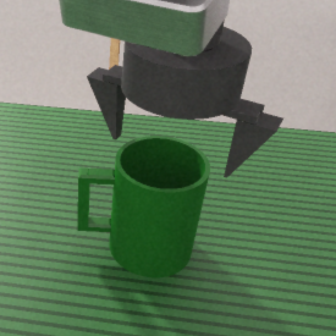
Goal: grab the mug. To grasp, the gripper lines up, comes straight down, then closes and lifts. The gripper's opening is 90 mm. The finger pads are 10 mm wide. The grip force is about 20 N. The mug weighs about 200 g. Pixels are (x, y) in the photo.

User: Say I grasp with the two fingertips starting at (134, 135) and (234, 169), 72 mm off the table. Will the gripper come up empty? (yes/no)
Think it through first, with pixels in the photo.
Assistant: Way in: clear.
Between the pads: nothing. They close 7 mm to the side of it.
Answer: yes
